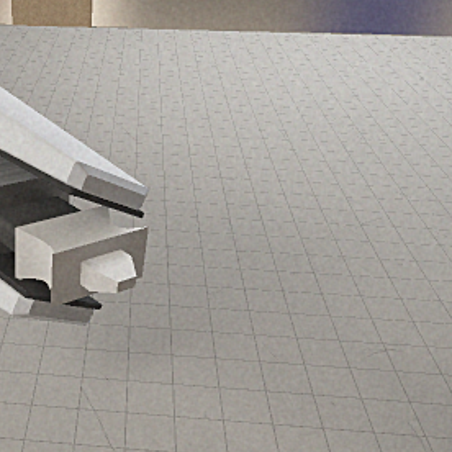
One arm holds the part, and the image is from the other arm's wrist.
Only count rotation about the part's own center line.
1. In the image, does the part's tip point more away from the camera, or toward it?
Toward
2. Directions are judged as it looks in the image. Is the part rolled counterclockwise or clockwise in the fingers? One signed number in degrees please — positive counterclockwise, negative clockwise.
26
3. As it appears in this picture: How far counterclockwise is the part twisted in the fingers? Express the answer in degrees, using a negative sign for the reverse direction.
26
